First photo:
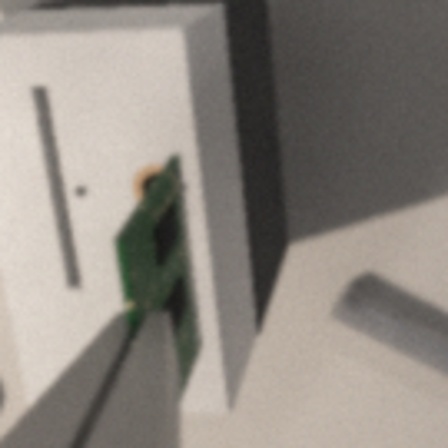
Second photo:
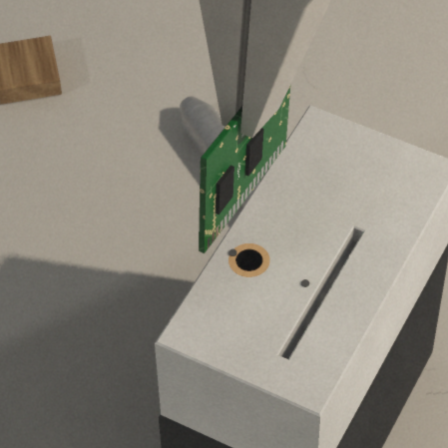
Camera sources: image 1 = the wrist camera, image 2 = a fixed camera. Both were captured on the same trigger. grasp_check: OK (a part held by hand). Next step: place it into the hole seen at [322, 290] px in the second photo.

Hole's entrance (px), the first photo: (58, 192)
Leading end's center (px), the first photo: (188, 254)
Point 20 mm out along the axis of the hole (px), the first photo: (11, 231)
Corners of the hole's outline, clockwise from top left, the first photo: (32, 87), (45, 87), (81, 287), (69, 288)
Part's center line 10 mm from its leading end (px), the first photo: (174, 282)
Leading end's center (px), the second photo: (243, 197)
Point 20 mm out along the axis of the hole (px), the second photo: (325, 241)
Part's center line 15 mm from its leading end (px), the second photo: (245, 155)
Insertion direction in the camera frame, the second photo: [0.00, 0.60, 0.80]
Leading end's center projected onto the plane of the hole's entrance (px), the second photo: (243, 220)
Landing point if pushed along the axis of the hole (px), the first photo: (199, 235)
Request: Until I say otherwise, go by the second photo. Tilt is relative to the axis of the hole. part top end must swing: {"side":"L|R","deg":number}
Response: {"side":"L","deg":2}
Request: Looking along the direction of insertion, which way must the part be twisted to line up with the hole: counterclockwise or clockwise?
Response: counterclockwise
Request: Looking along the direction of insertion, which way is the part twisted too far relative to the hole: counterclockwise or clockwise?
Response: clockwise
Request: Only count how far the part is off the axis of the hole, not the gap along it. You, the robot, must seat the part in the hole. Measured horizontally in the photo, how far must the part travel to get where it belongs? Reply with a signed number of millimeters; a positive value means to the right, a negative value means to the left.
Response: +19.4 mm
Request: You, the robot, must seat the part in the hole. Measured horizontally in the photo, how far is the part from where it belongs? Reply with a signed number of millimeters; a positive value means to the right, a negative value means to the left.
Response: -19.4 mm
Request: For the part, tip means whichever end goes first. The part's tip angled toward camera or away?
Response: toward
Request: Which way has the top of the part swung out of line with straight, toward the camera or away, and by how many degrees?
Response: Away from the camera, 4°
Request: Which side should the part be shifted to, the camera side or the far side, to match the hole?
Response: The camera side, 20.3 mm.
